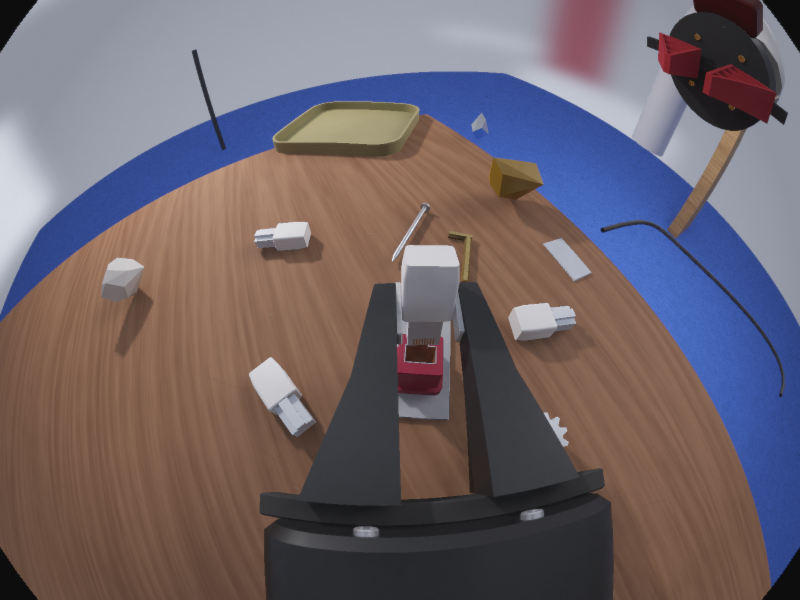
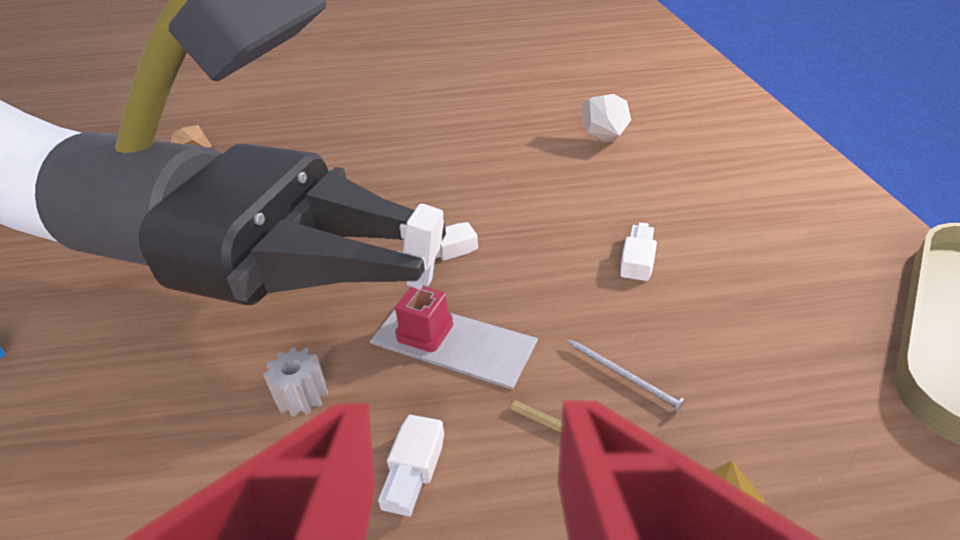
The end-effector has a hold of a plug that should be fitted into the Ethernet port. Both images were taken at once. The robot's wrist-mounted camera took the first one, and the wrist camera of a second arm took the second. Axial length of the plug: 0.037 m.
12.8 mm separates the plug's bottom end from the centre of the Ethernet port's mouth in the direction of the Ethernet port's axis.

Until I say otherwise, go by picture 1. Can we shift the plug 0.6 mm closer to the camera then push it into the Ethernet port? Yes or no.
No. Tilt the plug's tail end 12 degrees closer to the camera, pivoting on its bottom. Twist it 6 degrees clockwise, as seen from its tail end. Then make that move, and slide it straight in.
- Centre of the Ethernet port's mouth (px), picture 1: (420, 354)
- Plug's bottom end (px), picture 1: (422, 338)
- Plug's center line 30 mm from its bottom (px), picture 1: (429, 274)
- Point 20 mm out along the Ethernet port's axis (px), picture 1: (424, 330)
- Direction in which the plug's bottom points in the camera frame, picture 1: [-0.02, 0.73, 0.68]
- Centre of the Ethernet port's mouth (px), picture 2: (420, 299)
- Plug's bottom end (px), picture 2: (418, 279)
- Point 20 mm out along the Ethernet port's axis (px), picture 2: (415, 266)
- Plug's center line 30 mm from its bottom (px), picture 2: (424, 229)
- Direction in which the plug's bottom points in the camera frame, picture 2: [-0.16, 0.69, 0.70]
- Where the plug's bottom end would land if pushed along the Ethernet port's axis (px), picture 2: (421, 299)
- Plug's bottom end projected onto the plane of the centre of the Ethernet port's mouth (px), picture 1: (420, 352)
